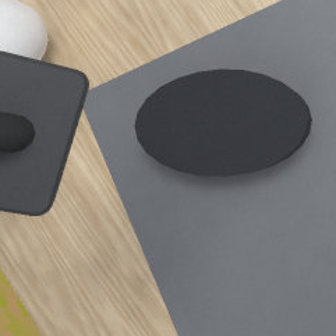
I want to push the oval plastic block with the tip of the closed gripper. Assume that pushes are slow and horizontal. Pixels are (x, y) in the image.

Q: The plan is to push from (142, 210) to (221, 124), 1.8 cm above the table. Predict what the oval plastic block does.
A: It slides along with almost no turn.
